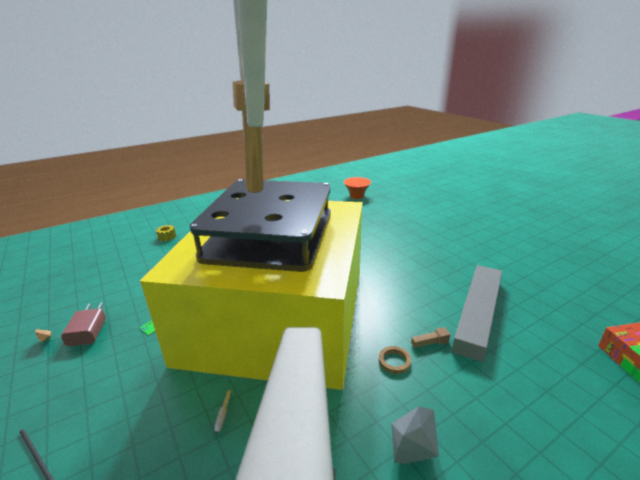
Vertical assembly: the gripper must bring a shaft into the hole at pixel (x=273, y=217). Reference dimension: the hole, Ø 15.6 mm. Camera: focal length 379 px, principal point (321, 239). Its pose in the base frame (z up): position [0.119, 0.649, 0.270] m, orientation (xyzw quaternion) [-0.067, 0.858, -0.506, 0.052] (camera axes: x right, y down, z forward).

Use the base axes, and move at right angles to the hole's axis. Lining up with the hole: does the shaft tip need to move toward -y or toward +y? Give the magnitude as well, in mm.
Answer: +y, 6.7 mm
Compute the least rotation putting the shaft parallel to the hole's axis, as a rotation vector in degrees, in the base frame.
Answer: [-1, 4, 0]
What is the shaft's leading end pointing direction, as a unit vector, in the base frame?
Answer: [0.07, 0.01, -1.00]
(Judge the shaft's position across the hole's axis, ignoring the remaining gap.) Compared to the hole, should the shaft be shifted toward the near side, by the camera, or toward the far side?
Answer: Toward the near side, 11.9 mm.
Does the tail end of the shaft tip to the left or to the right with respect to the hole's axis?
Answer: Right
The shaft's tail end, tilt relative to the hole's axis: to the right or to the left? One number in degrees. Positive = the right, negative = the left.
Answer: 4
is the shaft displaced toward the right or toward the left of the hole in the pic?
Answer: toward the left
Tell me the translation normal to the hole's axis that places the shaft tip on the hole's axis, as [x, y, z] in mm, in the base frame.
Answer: [-16.8, 6.7, 0.0]
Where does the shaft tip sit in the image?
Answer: (254, 190)
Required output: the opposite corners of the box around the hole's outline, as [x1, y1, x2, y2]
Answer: [264, 213, 282, 221]
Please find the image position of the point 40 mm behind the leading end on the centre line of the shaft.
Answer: (253, 143)
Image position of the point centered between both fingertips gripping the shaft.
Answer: (253, 120)
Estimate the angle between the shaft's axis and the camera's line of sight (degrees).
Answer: 69 deg
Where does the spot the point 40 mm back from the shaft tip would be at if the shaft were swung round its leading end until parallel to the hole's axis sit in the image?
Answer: (249, 143)
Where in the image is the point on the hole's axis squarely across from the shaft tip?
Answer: (271, 194)
